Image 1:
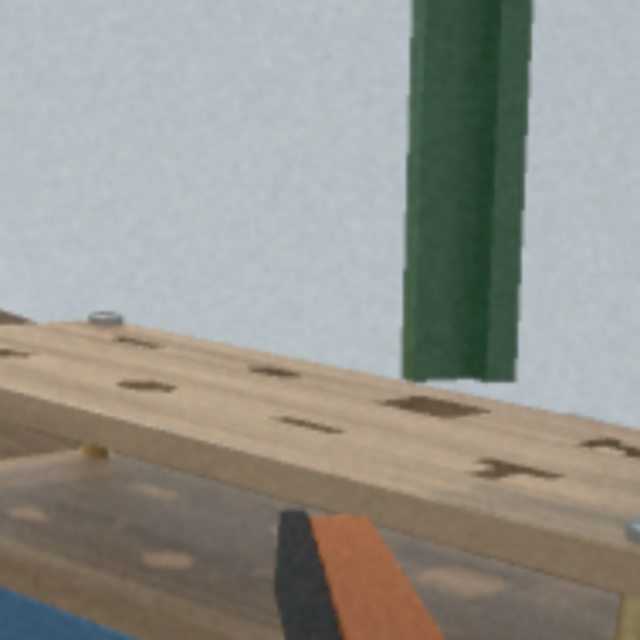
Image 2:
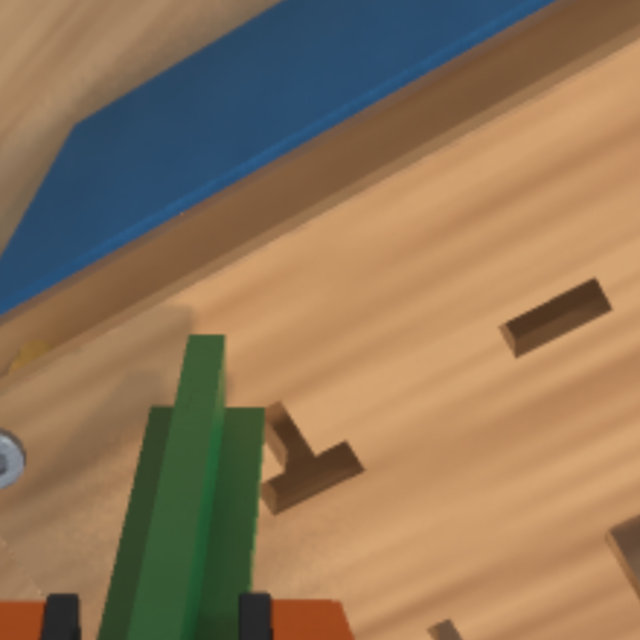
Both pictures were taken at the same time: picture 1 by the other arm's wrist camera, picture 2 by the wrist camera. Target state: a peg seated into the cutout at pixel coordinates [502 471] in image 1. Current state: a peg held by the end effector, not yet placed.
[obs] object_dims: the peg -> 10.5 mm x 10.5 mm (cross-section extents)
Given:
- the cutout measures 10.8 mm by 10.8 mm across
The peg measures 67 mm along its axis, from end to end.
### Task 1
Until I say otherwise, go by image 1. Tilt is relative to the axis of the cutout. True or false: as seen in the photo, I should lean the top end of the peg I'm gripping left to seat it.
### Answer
False
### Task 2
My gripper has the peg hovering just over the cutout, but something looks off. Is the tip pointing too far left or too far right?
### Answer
Too far right.
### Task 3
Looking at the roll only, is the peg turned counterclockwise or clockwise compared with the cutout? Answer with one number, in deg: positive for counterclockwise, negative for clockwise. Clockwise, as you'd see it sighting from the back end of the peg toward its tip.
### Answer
-31
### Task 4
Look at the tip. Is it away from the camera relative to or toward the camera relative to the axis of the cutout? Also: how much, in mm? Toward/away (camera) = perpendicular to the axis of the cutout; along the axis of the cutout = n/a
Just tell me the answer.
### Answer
Toward, 11.8 mm
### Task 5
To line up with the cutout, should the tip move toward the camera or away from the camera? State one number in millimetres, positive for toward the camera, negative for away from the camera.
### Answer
-11.8
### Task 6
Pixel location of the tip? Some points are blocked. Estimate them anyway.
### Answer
(450, 378)
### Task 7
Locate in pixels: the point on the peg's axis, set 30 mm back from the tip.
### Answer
(460, 102)
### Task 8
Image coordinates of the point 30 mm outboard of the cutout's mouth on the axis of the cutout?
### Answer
(540, 218)
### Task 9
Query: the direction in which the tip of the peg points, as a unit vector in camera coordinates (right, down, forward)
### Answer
[0.02, 0.97, 0.24]
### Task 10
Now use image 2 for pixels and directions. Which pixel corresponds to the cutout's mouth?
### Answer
(292, 451)
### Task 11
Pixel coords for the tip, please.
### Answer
(207, 389)
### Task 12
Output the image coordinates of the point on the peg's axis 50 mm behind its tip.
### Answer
(168, 632)
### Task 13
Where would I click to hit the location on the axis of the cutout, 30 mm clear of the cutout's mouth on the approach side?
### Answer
(266, 601)
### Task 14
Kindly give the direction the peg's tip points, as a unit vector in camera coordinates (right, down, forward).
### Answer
[0.04, -0.45, 0.89]
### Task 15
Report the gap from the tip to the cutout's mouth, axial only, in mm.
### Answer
12.3 mm
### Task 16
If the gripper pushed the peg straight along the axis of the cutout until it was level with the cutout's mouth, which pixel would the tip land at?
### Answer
(221, 337)
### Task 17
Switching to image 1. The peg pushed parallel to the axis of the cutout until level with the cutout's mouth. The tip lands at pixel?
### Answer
(436, 484)
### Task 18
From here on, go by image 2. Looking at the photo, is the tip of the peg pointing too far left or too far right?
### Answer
It's pointing too far left.
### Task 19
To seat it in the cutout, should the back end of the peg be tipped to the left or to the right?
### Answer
left
